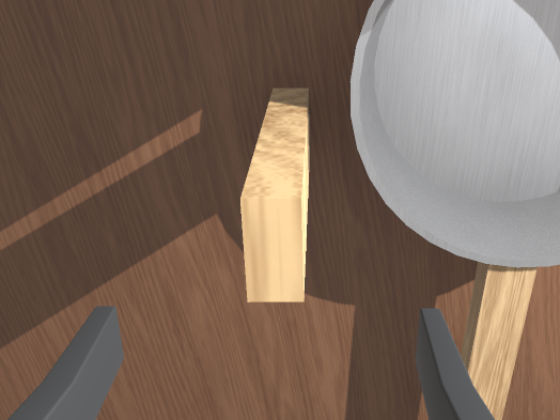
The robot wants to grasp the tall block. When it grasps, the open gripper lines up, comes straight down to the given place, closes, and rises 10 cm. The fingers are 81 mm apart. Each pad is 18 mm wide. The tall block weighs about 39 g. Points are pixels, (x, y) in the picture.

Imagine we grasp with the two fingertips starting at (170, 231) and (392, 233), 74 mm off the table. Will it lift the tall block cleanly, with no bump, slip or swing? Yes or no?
Yes
